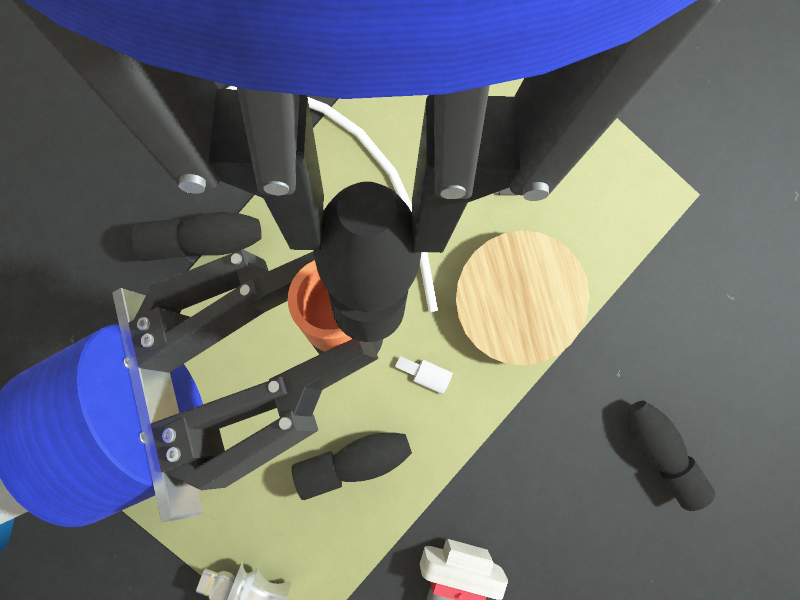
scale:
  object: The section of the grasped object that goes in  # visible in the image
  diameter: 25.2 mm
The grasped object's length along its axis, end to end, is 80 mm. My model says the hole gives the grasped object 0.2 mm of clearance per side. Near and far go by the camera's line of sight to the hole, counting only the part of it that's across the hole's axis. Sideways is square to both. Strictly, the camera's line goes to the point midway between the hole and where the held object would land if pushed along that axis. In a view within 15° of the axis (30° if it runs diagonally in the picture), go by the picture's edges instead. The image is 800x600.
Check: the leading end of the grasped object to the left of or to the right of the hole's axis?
Right
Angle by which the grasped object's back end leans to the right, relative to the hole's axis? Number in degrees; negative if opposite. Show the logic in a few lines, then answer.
Tip at (368,307)
50 mm back along its center line: (367,256)
If it were straight, that would be at (352,254)
The difference has a component of 13.7 px to the right
At about 3.67 px/mm, that's 13.7 / 3.67 = 3.7 mm
Its back end leans asin(3.7 / 50) = 4° that way, so its tip points to the left
Final answer: 4
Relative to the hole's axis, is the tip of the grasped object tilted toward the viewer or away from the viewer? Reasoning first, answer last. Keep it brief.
Tip at (368,307)
50 mm back along its center line: (367,256)
If it were straight, that would be at (352,254)
The difference has a component of 7.0 px toward the viewer
At about 3.41 px/mm, that's 7.0 / 3.41 = 2.1 mm
Its back end leans asin(2.1 / 50) = 2° that way, so its tip points away from the viewer
Final answer: Away
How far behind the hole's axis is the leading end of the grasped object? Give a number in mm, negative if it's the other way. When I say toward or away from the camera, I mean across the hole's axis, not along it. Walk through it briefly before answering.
Tip at (368,307), hole at (330,296)
Gap along the axis ≈ 13.5 mm
Pushed straight in, it lands at (371,318)
Its miss has a component of 35.2 px toward the viewer
Scale that way ≈ 2.55 px/mm
Offset = 35.2 / 2.55 = 13.8 mm
Final answer: -13.8
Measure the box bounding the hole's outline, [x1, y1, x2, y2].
[297, 265, 364, 329]
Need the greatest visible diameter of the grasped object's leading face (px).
68 px
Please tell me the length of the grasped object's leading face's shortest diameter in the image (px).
65 px
